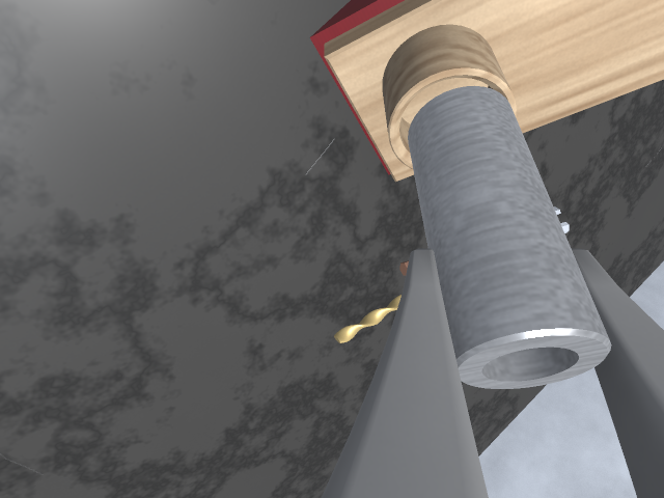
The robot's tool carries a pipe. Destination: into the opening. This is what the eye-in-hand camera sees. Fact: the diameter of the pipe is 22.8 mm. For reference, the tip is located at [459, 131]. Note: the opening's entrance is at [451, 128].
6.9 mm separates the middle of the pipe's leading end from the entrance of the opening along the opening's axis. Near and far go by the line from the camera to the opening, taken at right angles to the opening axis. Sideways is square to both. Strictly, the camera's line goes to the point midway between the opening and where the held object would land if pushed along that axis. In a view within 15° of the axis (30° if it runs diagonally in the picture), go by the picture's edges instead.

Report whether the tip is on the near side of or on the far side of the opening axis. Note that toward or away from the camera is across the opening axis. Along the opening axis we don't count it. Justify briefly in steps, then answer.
Tip at [459, 131], opening at [451, 128]
Gap along the axis ≈ 6.9 mm
Pushed straight in, it lands at [453, 113]
Its miss has a component of 13.2 px to the near side
Scale that way ≈ 3.46 px/mm
Offset = 13.2 / 3.46 = 3.8 mm
Answer: near side

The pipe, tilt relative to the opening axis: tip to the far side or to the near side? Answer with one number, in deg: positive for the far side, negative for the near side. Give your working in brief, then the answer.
Tip at [459, 131]
50 mm back along its center line: [522, 341]
If it were straight, that would be at [520, 332]
The difference has a component of 10.4 px to the far side
At about 2.98 px/mm, that's 10.4 / 2.98 = 3.5 mm
Its back end leans asin(3.5 / 50) = 4° that way, so its tip points to the near side
Answer: -4

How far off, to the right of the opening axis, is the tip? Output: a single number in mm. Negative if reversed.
1.5
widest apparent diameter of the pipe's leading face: 109 px
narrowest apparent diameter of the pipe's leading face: 77 px
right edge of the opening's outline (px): [503, 109]
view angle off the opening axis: 38 degrees
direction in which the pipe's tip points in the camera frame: [-0.03, -0.81, 0.58]
